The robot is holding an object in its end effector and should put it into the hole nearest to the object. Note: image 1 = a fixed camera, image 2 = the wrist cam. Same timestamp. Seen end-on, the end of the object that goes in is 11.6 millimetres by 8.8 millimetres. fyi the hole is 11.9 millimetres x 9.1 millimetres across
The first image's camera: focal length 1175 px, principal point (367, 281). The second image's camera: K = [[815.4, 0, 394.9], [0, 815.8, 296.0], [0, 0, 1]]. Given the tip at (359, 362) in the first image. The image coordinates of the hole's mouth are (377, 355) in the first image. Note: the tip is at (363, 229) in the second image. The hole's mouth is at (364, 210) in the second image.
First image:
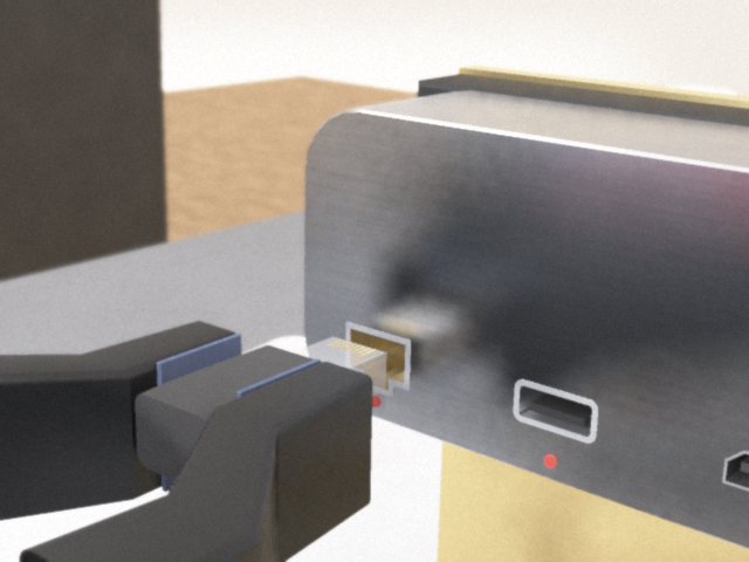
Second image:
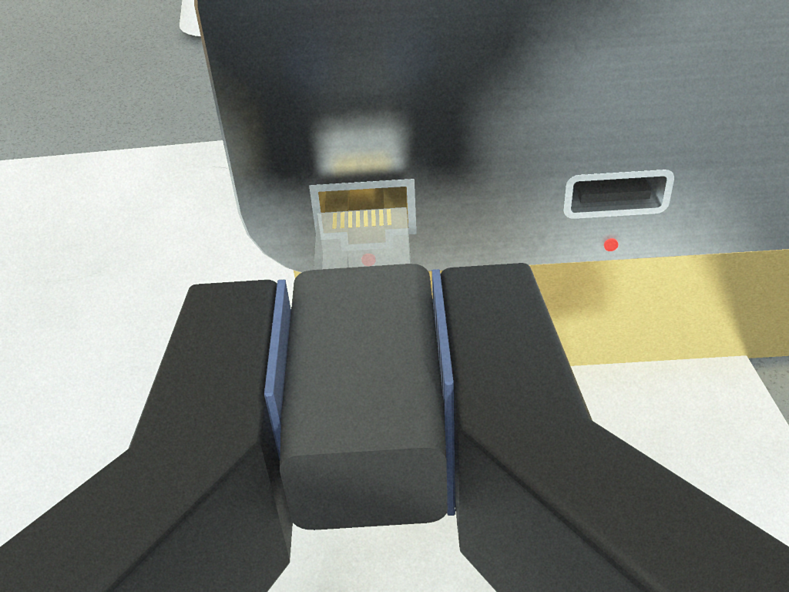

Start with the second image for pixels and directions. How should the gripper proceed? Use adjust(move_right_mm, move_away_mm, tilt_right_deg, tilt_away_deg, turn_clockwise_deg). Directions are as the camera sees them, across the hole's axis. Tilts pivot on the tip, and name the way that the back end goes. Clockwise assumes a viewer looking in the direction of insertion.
adjust(0.1, 0.0, 0, 0, 0)
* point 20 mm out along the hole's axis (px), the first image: (297, 389)
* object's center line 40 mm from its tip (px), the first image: (180, 438)
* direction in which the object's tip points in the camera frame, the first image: [0.63, -0.22, 0.74]
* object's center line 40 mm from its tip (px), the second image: (366, 475)
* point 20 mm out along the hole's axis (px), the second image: (365, 306)
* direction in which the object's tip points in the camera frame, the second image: [-0.03, -0.65, 0.76]
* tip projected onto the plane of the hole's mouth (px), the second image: (363, 210)
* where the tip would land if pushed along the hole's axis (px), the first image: (377, 355)
